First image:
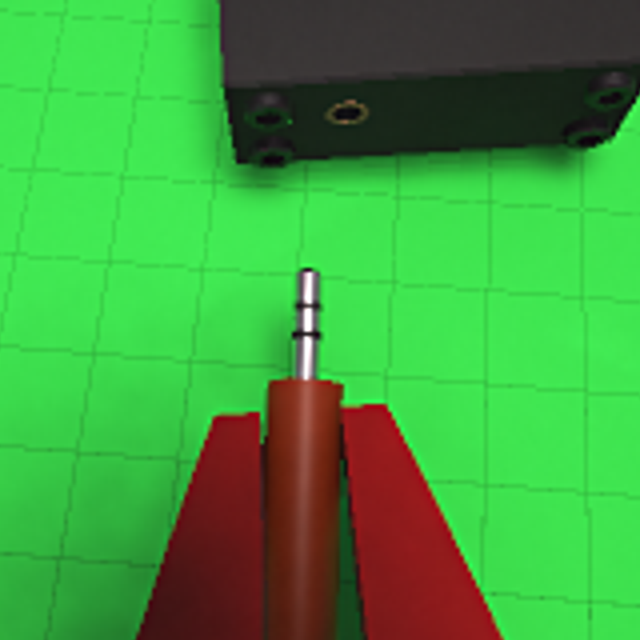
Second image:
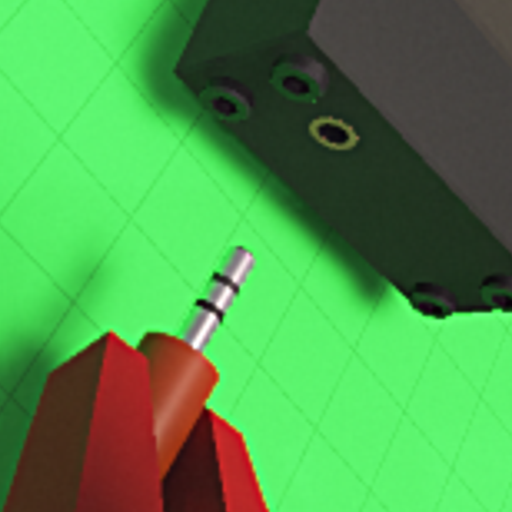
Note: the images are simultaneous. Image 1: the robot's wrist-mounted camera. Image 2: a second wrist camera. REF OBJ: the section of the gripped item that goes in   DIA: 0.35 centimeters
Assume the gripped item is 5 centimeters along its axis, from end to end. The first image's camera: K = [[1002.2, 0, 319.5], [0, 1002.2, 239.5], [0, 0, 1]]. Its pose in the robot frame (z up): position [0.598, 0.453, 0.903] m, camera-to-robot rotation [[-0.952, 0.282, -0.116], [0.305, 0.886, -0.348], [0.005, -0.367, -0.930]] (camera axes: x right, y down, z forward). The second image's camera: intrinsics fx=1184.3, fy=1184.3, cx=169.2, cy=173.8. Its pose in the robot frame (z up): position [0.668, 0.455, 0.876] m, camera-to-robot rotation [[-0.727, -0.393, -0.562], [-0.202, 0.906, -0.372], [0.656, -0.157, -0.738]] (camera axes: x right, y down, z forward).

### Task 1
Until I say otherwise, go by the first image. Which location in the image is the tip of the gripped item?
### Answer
[308, 271]

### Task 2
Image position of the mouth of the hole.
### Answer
[347, 113]

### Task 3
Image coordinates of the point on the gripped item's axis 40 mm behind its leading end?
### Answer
[298, 614]

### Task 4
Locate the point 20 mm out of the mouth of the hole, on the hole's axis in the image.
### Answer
[360, 253]

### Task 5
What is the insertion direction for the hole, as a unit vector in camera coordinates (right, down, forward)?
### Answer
[-0.07, -0.93, 0.37]

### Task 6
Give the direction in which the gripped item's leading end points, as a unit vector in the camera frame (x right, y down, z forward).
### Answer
[0.03, -0.96, 0.28]

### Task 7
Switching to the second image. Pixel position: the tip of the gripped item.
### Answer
[243, 253]

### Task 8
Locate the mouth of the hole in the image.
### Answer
[333, 133]

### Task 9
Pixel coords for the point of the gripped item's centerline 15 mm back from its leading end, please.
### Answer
[176, 365]

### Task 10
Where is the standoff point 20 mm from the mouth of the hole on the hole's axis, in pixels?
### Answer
[279, 270]

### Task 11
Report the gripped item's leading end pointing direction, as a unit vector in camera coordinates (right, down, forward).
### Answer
[0.49, -0.74, 0.47]

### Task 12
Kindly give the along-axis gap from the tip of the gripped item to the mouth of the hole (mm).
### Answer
22.4 mm

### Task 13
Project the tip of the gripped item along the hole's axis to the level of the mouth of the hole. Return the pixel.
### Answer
[308, 96]

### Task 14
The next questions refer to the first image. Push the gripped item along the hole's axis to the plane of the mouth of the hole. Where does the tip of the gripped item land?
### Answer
[297, 111]

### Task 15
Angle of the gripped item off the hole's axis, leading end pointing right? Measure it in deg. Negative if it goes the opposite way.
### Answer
6

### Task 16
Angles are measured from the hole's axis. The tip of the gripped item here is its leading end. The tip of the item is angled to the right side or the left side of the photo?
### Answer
It is angled to the right side.

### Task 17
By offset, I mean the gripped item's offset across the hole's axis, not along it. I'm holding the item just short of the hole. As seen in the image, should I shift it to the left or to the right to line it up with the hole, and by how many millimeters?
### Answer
To the right, 6.6 mm

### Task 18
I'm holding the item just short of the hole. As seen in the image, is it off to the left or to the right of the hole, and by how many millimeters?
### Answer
To the left, 6.6 mm

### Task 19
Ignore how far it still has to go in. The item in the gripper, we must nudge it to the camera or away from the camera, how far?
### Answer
Away from the camera, 1.7 mm.

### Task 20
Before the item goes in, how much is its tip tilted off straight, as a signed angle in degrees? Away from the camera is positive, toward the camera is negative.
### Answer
-5°

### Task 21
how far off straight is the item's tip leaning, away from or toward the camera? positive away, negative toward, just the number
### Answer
-5°
